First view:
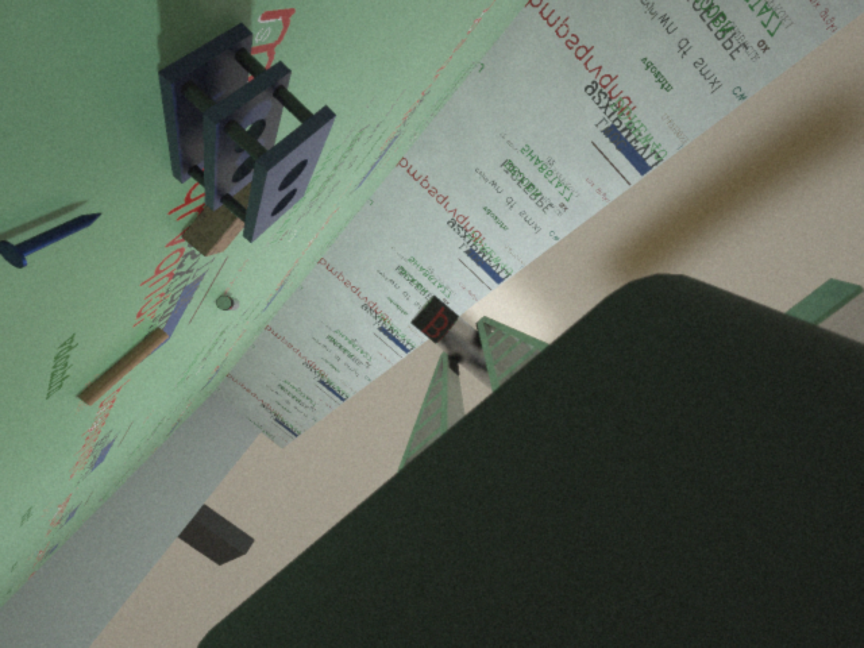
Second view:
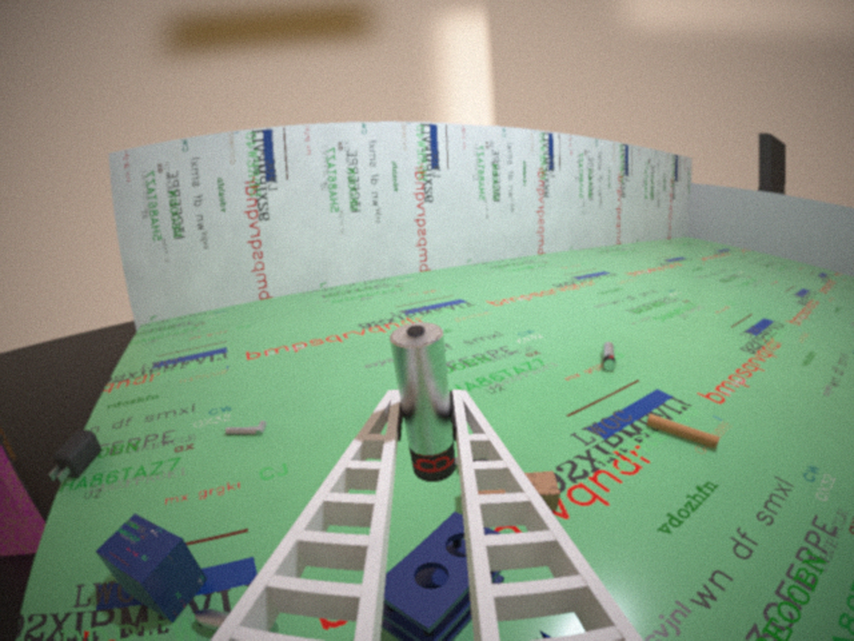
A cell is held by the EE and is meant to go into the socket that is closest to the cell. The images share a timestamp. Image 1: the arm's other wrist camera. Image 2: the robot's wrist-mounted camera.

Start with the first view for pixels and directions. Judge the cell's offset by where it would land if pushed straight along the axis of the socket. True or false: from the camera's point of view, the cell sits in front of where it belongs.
True
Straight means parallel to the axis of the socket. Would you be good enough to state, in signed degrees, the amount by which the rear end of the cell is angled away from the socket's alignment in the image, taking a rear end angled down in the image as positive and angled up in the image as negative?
-2°
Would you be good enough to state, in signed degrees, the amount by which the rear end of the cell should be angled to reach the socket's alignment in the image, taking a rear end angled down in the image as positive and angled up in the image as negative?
+2°
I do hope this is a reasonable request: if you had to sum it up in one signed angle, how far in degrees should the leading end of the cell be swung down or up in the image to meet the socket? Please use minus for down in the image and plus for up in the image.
+2°
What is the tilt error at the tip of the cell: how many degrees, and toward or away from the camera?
6° away from the camera
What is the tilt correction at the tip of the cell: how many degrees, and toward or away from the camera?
6° toward the camera
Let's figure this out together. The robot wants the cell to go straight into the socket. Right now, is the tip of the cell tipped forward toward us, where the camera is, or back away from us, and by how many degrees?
Back away from us, 6 degrees.
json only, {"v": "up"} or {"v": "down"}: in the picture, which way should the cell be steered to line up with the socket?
{"v": "up"}
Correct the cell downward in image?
No
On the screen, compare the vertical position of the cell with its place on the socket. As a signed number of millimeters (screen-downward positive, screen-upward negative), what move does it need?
-4.2 mm
